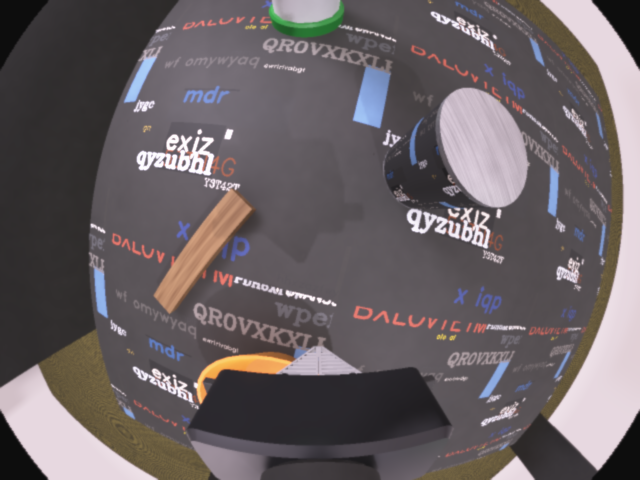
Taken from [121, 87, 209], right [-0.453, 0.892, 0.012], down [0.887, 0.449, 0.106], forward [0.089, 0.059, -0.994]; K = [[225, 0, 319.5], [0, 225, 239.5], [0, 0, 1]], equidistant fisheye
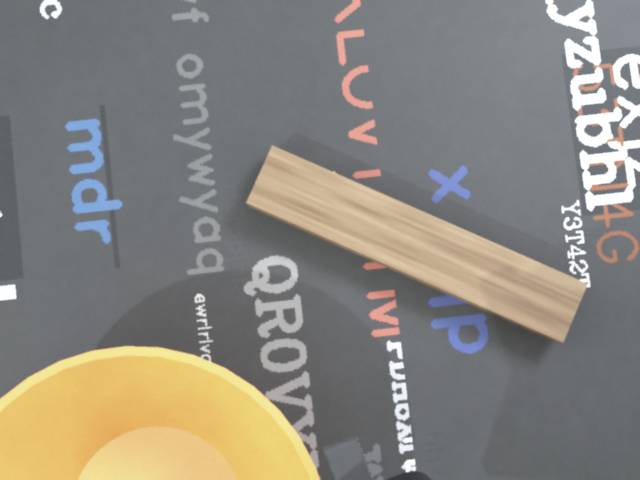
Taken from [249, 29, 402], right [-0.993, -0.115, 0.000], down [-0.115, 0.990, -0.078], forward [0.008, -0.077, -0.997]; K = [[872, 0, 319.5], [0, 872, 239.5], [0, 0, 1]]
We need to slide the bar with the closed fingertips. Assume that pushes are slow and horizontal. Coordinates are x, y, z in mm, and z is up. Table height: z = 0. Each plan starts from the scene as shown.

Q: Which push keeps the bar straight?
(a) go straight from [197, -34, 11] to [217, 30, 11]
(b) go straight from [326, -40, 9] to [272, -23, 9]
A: (b)
